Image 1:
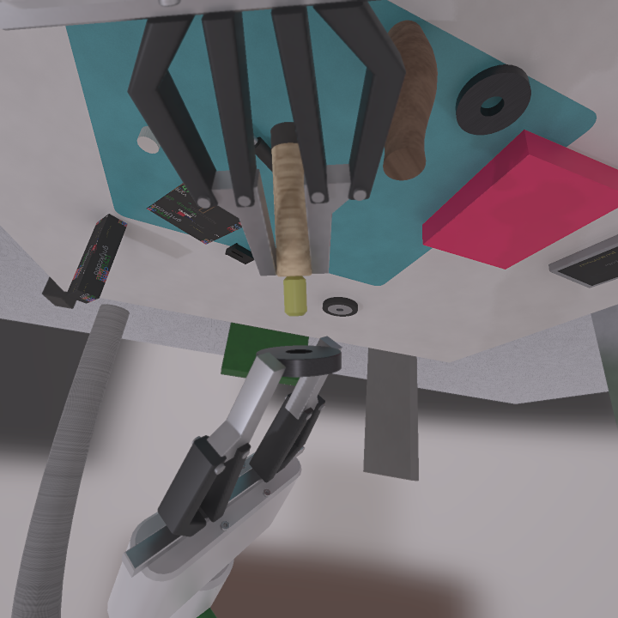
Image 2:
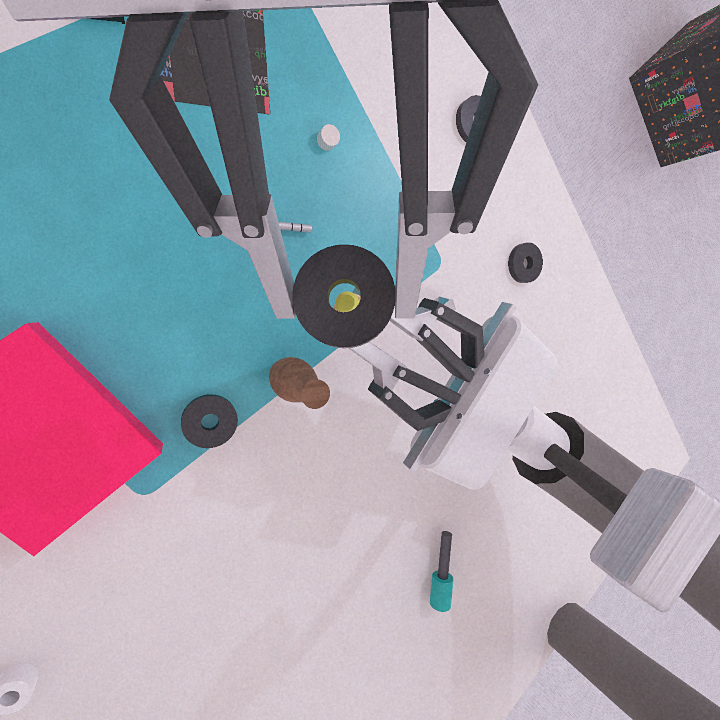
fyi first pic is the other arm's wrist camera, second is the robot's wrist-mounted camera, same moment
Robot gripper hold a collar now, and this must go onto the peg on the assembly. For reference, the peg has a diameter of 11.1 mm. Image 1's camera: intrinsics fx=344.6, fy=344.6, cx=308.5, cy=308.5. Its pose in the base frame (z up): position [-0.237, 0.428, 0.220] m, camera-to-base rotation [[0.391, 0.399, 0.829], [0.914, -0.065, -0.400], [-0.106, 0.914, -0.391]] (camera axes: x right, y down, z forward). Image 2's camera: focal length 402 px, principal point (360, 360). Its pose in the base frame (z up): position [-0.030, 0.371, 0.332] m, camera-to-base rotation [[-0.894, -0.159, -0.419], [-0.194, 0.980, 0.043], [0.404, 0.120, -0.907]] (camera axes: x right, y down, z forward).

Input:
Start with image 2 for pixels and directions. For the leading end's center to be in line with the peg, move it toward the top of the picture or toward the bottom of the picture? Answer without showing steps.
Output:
Up

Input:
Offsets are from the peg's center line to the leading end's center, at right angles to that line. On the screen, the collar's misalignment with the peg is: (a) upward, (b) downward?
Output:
(b) downward

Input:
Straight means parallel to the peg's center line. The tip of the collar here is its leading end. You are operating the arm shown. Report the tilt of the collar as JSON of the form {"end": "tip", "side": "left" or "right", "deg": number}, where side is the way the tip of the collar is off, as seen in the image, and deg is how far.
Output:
{"end": "tip", "side": "left", "deg": 2}

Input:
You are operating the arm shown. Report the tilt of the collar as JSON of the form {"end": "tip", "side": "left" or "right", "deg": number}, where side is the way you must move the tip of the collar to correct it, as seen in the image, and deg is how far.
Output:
{"end": "tip", "side": "right", "deg": 2}
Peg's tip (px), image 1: (296, 315)
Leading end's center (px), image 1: (299, 351)
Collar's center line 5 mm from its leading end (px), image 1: (299, 361)
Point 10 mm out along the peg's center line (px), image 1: (296, 335)
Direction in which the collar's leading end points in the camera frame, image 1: [-0.01, -1.00, -0.04]
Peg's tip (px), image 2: (346, 302)
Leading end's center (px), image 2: (345, 299)
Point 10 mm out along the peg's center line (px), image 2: (344, 298)
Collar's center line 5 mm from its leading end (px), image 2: (344, 296)
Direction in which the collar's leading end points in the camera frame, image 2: [0.01, 0.03, 1.00]
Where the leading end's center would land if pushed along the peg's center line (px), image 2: (348, 306)
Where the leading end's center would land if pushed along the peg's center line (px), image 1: (297, 315)
